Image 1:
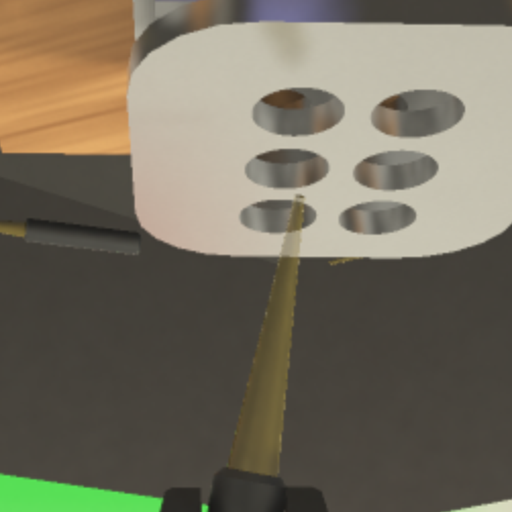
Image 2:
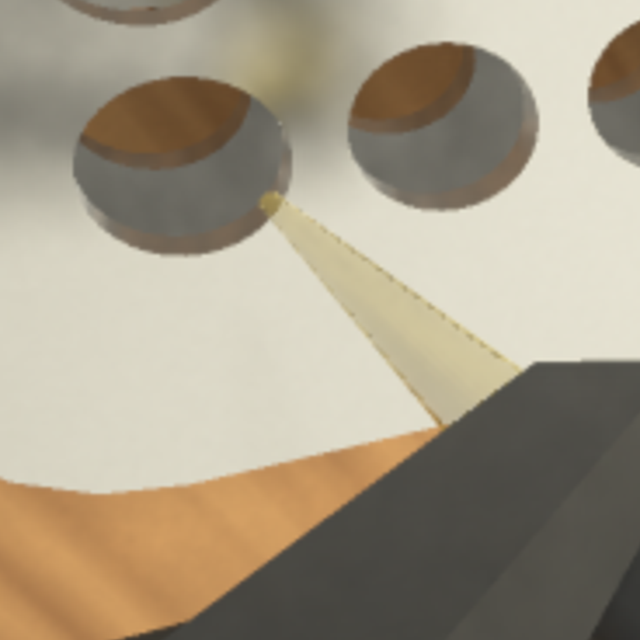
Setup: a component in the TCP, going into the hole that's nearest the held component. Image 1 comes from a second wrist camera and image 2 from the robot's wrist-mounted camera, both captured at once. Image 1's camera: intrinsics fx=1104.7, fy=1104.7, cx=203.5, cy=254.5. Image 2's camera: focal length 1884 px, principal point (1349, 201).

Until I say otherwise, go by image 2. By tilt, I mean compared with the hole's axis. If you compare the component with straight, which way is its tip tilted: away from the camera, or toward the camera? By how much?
Toward the camera, 12 degrees
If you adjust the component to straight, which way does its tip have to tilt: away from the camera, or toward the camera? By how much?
Away from the camera, 12 degrees
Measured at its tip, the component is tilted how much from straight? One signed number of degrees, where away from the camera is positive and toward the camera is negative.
-12°
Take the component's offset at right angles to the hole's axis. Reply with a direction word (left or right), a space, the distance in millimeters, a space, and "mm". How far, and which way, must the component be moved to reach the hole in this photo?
left 3.3 mm
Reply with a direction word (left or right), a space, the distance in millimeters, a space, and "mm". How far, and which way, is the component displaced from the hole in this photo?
right 3.3 mm
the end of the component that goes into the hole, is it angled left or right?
left
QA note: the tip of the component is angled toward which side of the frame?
Left
